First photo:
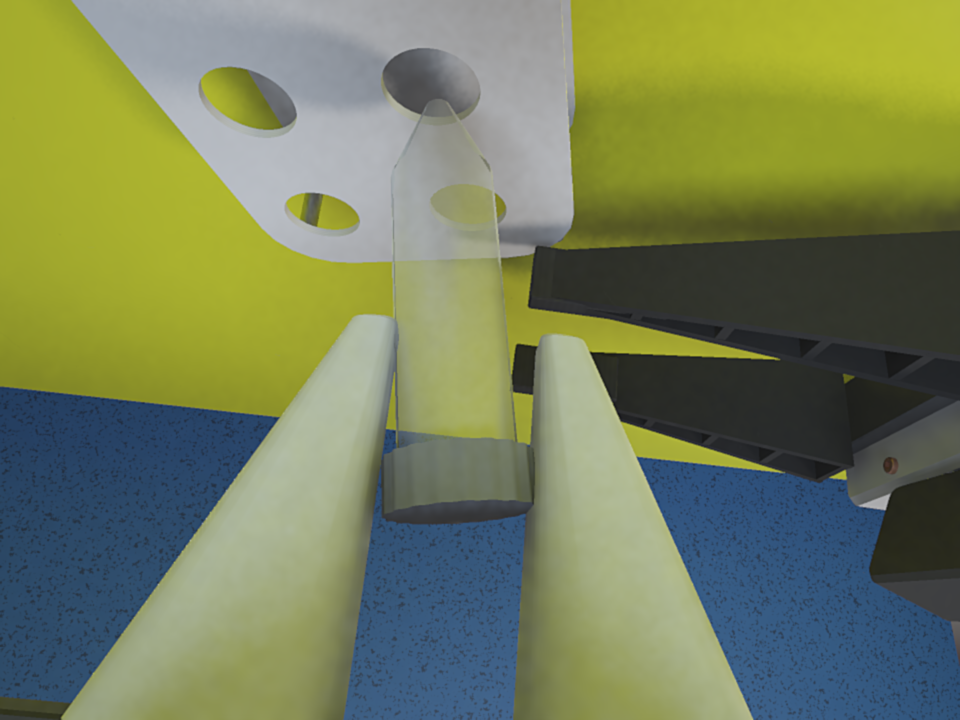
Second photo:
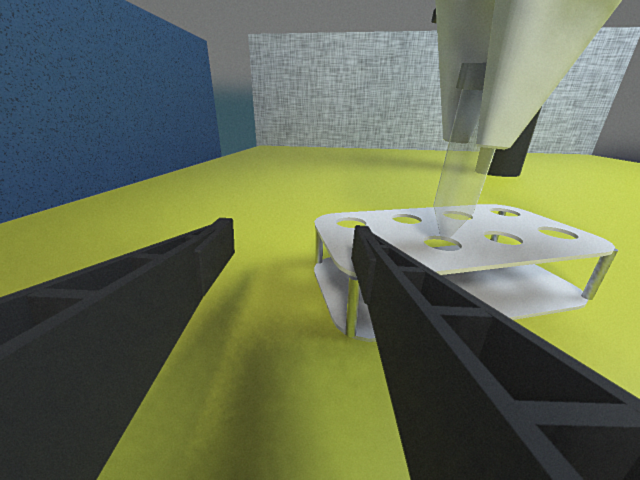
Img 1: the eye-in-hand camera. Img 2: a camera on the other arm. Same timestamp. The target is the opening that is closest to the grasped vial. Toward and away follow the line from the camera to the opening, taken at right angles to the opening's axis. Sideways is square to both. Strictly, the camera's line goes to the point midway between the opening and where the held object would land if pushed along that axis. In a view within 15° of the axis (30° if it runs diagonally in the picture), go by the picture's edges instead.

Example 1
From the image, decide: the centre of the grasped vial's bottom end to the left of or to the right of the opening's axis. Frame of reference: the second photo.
Right
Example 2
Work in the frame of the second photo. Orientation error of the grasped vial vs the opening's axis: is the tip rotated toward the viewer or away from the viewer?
Away
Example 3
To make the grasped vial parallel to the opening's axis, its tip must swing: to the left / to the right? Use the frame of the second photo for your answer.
Right
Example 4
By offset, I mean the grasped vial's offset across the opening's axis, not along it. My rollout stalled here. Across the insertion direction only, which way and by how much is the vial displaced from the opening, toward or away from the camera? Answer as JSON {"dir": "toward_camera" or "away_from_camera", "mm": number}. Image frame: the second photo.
{"dir": "toward_camera", "mm": 1.6}
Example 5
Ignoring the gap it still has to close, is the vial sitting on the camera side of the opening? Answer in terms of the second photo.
Yes
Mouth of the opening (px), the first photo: [430, 89]
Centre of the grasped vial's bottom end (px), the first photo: [437, 107]
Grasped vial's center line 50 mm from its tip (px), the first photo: [452, 362]
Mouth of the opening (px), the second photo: [442, 242]
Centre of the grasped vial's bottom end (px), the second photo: [444, 236]
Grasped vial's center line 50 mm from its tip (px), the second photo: [475, 130]
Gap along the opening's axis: 4.1 mm
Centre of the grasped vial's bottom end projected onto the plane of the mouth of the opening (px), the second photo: [443, 244]
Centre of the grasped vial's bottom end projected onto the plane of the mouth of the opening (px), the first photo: [440, 90]
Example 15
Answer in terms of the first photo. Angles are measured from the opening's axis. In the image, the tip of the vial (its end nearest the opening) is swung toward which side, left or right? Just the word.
left
